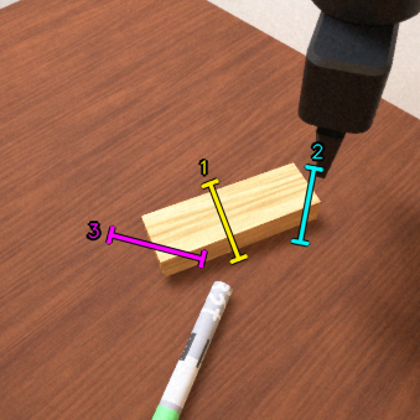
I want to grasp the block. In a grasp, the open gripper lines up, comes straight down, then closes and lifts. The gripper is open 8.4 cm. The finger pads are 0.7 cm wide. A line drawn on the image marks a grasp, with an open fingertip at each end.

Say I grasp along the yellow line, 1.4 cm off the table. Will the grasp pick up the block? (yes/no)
yes
